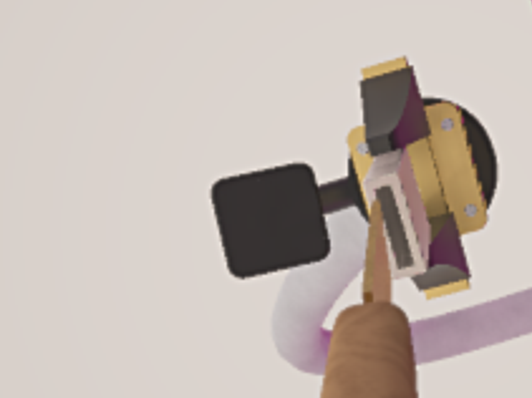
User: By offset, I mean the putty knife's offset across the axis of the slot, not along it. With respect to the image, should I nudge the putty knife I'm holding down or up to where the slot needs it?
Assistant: down
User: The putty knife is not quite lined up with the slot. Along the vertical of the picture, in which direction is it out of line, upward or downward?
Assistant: Upward
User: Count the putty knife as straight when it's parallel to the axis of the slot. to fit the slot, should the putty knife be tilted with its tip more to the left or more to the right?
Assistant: right
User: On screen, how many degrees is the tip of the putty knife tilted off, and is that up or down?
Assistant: 2°, up
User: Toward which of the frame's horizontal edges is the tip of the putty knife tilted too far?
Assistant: Toward the top edge
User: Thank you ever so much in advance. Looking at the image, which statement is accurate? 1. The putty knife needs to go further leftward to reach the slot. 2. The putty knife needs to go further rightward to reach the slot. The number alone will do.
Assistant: 2
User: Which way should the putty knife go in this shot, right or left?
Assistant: It should go right.
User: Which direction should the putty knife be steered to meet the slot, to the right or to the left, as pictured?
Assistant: It should be steered to the right.
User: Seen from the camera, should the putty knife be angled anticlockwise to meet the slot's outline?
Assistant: Yes
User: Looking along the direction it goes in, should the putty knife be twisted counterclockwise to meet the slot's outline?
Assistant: Yes.
